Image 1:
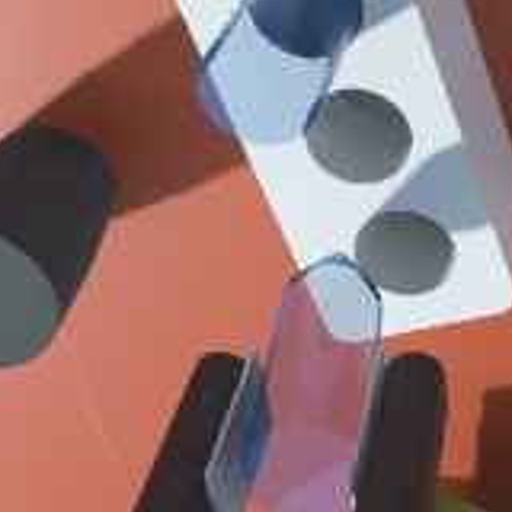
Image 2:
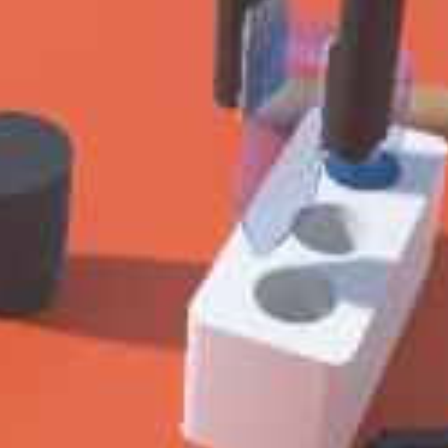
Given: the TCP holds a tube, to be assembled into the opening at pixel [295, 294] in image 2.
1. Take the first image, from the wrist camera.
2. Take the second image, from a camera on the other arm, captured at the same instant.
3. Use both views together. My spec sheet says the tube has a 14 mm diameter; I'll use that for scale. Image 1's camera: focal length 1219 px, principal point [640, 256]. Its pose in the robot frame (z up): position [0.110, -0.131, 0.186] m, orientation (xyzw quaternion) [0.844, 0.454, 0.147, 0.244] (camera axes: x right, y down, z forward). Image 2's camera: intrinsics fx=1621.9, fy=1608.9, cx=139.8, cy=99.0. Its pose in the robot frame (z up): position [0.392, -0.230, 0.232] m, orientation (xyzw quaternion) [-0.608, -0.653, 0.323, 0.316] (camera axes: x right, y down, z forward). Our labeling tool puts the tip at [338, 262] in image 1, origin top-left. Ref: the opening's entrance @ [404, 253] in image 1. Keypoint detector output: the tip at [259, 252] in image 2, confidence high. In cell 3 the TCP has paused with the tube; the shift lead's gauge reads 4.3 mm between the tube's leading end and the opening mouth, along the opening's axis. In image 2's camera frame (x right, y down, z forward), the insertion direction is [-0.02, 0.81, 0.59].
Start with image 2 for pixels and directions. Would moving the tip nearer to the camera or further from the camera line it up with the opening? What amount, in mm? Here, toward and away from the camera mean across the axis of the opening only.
5.7 mm nearer
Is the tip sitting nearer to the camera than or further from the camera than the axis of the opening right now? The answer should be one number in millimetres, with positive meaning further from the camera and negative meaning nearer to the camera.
+5.7
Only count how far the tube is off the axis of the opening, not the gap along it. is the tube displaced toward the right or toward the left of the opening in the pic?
toward the left
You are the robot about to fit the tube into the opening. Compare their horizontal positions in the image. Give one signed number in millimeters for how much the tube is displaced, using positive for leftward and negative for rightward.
+7.1 mm
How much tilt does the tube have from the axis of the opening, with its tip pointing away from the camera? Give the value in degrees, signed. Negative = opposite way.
0
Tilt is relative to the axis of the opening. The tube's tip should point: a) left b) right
b
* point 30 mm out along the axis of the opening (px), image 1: [373, 379]
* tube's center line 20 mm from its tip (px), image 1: [326, 337]
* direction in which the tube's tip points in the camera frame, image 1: [-0.14, -0.50, 0.86]
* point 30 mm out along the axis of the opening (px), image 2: [309, 165]
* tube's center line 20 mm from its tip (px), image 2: [280, 169]
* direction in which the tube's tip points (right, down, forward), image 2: [-0.14, 0.78, 0.60]
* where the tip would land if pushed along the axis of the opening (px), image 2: [258, 269]
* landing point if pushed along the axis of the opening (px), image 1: [343, 246]
